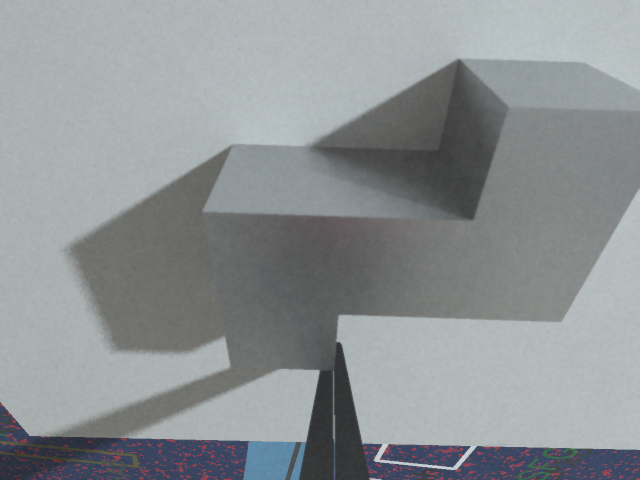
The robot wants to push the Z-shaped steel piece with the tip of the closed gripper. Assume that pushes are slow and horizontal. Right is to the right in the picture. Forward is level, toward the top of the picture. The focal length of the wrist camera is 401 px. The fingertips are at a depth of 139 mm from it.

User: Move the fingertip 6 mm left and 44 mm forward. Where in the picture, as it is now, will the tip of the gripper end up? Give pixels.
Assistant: (315, 245)

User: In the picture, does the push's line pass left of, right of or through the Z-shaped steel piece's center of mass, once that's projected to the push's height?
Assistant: Left of it

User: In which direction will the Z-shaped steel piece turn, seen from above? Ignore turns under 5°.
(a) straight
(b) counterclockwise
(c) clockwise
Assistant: c
